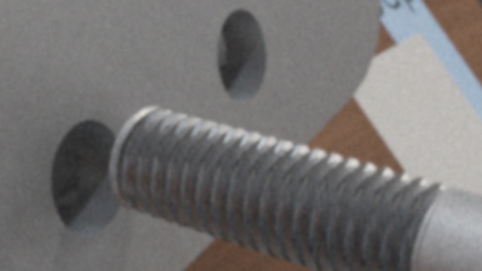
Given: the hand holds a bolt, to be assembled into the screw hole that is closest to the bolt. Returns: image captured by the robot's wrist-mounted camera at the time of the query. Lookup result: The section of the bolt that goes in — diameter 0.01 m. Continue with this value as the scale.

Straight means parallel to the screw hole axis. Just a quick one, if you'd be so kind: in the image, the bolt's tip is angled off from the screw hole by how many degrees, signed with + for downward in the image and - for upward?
-13°

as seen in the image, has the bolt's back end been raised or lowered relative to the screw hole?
it's been lowered.

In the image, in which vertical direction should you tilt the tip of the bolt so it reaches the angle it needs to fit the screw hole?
Down

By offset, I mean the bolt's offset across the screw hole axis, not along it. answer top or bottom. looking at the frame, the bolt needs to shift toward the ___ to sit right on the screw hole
bottom

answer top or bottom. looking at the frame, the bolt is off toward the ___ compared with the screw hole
top

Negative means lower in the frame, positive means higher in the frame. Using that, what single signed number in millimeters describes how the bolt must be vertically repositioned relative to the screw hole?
-2.1 mm

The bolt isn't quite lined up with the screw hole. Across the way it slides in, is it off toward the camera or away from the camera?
away

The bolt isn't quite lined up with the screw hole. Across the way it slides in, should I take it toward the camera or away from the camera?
toward

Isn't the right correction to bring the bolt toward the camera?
Yes
